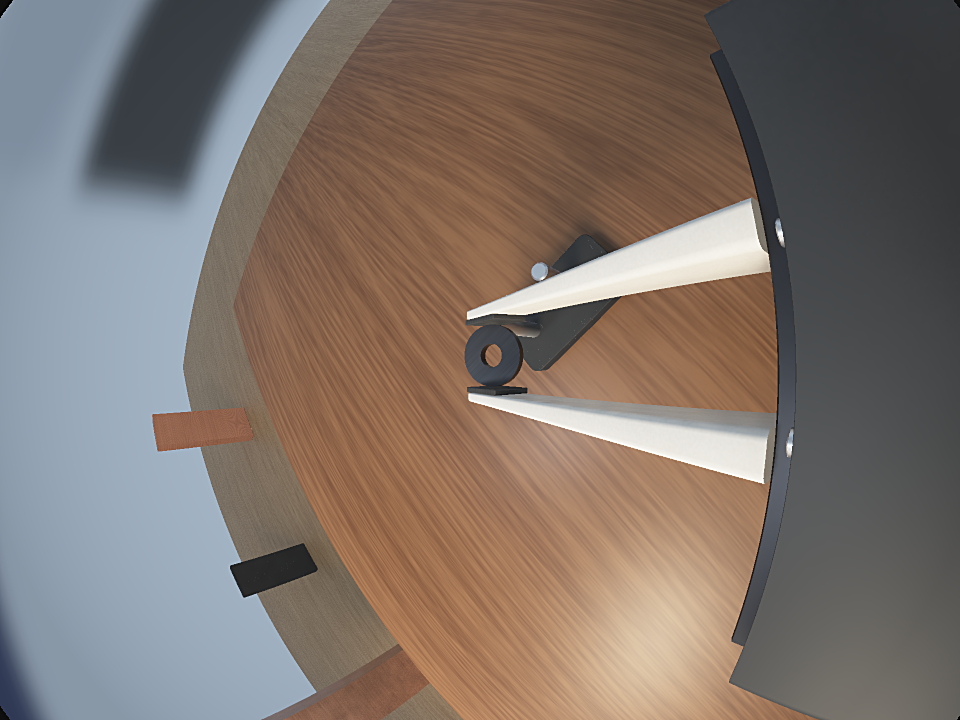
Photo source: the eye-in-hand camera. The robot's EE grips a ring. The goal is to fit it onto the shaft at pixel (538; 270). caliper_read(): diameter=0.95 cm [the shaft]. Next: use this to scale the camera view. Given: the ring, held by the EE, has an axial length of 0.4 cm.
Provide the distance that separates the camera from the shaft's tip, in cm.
18.5 cm
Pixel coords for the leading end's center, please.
[495, 355]
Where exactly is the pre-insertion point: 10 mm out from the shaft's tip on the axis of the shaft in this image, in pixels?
[529, 266]
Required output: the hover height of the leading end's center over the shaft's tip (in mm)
27 mm
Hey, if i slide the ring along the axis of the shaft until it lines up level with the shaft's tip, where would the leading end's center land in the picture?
[523, 355]
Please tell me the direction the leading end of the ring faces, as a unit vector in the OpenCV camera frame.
[0.48, -0.01, 0.88]
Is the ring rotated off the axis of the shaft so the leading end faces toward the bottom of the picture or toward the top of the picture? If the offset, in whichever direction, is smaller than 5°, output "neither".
neither
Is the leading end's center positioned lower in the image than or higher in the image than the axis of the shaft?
Lower
